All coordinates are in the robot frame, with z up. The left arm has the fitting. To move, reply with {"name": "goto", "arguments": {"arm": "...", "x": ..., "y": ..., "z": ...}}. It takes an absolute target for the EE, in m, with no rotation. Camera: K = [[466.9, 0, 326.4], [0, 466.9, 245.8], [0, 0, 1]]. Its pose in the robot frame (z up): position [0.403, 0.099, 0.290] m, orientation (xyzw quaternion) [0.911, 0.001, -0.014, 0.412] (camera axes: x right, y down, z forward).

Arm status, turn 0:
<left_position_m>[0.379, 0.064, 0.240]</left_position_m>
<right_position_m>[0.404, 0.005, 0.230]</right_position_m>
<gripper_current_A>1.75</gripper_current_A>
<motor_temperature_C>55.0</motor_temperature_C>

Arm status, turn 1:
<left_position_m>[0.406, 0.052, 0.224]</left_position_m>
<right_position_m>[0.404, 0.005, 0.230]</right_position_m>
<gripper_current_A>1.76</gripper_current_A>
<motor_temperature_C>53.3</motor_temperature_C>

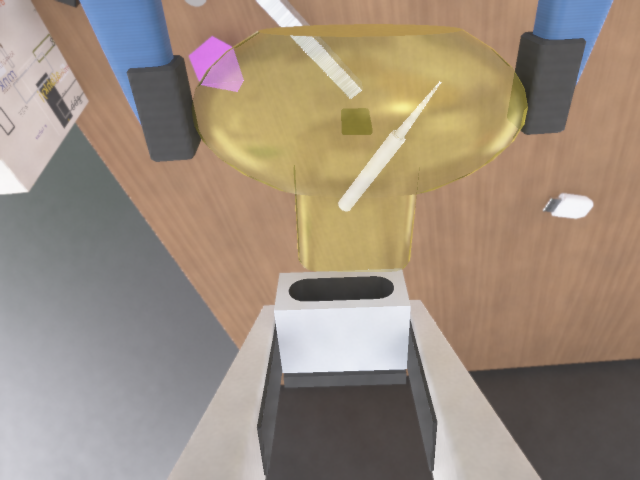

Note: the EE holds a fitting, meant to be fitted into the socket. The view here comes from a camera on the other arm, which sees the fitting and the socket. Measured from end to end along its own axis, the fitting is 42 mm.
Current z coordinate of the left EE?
0.224 m
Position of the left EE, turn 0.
[0.379, 0.064, 0.240]
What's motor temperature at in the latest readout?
53.3 C
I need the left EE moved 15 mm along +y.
{"name": "goto", "arguments": {"arm": "left", "x": 0.406, "y": 0.067, "z": 0.224}}
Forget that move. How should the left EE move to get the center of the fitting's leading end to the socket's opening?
{"name": "goto", "arguments": {"arm": "left", "x": 0.404, "y": 0.043, "z": 0.224}}
